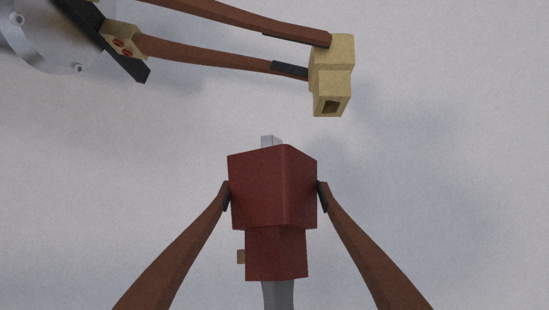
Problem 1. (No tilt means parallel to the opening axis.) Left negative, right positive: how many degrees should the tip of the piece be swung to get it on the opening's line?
3°
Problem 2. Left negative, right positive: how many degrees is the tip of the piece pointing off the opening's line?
-3°
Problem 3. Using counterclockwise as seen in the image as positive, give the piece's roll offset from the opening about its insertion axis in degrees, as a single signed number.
29
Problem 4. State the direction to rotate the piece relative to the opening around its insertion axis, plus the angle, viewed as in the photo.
clockwise, 29°
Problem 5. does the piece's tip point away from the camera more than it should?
yes
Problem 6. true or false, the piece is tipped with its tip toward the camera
false
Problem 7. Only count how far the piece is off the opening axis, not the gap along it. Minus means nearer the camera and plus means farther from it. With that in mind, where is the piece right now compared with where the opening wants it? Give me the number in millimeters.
+21 mm
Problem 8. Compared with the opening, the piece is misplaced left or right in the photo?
Left
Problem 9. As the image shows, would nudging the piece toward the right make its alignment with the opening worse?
No
